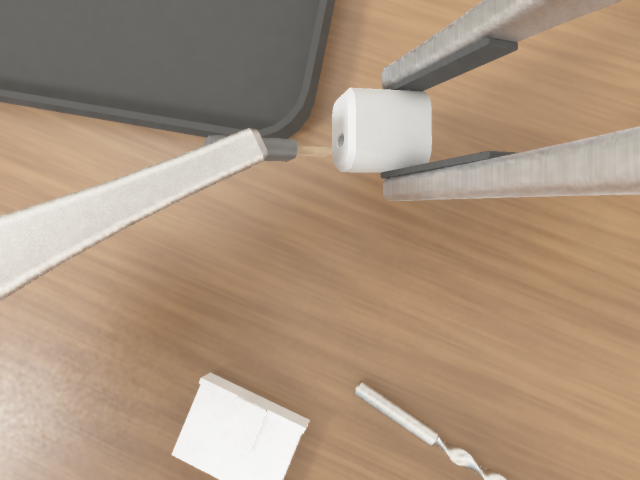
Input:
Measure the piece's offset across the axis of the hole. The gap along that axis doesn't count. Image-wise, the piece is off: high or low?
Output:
Low

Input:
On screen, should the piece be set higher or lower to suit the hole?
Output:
higher

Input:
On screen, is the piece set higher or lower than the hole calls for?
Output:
lower

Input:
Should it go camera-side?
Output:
Yes.

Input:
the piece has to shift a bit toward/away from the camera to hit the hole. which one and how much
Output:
toward, 2.3 mm

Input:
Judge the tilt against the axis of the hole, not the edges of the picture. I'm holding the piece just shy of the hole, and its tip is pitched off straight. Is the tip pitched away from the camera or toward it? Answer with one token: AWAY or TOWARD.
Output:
AWAY

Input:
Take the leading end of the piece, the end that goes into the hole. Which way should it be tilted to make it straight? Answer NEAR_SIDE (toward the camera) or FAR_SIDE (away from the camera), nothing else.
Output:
NEAR_SIDE

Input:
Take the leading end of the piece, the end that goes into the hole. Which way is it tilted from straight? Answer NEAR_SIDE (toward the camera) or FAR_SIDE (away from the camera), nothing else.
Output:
FAR_SIDE
